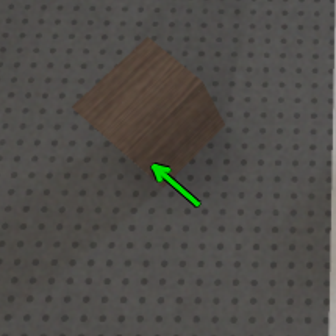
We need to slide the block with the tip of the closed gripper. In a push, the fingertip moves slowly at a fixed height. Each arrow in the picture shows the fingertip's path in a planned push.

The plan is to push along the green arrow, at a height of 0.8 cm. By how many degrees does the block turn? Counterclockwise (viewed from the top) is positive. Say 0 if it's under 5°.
-17
